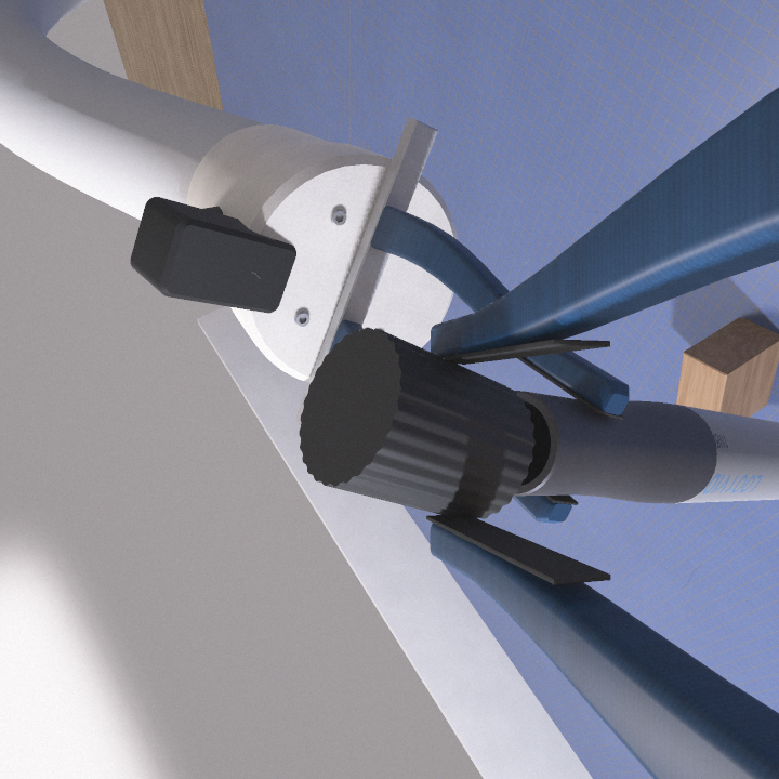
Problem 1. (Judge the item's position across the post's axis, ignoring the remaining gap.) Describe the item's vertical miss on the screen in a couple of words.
Too far down
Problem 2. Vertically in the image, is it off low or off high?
Low
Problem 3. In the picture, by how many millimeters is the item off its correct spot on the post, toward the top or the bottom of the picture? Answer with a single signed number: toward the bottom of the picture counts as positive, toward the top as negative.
+1.7 mm
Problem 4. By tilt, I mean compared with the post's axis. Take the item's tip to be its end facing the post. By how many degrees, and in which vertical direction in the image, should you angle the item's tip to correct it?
11.3° up
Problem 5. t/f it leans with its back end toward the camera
false
